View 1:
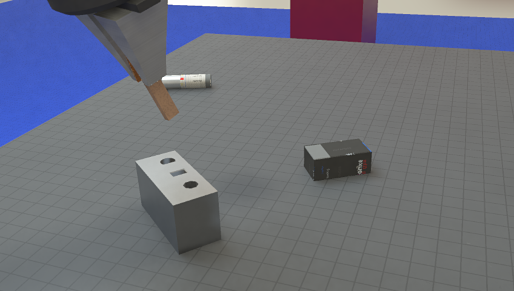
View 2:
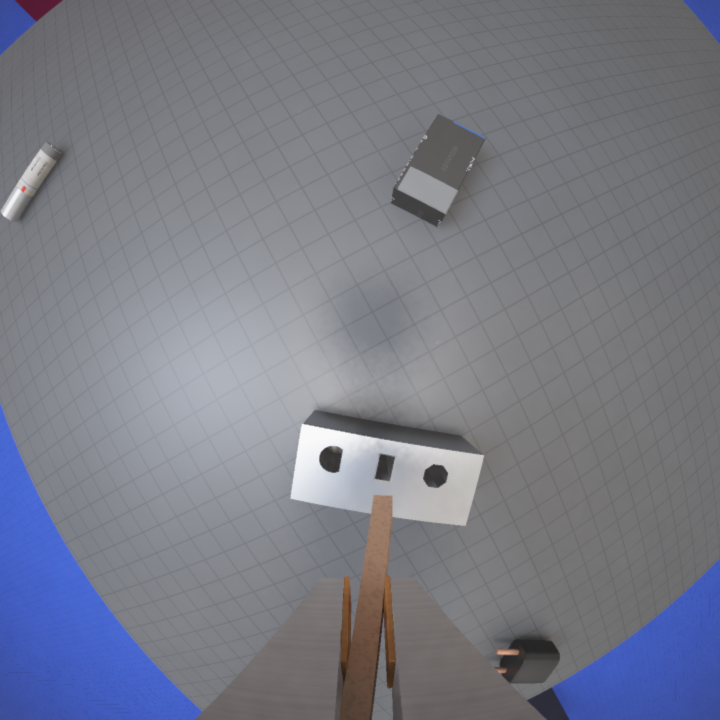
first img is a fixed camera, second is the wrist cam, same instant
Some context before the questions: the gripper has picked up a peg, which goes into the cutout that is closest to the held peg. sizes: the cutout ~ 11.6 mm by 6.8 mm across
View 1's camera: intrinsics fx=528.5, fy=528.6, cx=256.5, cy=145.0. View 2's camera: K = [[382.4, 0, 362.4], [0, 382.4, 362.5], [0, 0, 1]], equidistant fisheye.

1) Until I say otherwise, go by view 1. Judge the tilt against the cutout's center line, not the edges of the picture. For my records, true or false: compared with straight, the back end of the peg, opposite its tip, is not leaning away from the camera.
True
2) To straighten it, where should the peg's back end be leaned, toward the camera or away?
It should be leaned away from the camera.
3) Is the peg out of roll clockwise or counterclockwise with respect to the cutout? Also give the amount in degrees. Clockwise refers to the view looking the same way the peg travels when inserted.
Counterclockwise, 11 degrees
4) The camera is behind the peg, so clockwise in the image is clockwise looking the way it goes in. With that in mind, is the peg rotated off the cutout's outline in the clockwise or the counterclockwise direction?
It's rotated off in the counterclockwise direction.
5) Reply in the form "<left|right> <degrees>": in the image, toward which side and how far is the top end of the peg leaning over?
left 21
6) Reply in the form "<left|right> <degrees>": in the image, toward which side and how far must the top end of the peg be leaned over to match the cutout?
right 21
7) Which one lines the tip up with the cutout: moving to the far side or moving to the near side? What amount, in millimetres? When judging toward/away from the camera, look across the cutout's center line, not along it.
Near side, 3.3 mm
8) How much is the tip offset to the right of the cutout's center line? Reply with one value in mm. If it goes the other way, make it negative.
-0.3
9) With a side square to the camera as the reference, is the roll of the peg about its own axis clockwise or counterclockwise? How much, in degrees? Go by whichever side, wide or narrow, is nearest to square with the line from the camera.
Can't tell exactly from this view: somewhere between 0 degrees and 33 degrees counterclockwise. A closer look or another angle would help.
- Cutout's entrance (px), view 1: (178, 172)
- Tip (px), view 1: (172, 115)
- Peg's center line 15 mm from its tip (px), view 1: (162, 99)
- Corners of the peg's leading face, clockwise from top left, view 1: (164, 119), (175, 111), (179, 112), (168, 120)
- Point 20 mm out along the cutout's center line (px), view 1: (176, 149)
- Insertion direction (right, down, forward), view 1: [0.03, 0.90, 0.43]
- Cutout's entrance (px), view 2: (385, 468)
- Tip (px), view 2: (383, 507)
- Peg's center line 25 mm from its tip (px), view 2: (376, 569)
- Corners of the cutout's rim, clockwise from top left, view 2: (379, 454), (395, 457), (390, 481), (374, 479)
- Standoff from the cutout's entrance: 46.5 mm
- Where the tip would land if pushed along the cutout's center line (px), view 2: (378, 465)
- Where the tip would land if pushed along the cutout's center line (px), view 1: (178, 170)
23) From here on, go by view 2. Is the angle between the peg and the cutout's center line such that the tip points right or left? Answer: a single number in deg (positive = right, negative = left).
+9
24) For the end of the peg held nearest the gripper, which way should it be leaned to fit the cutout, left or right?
right
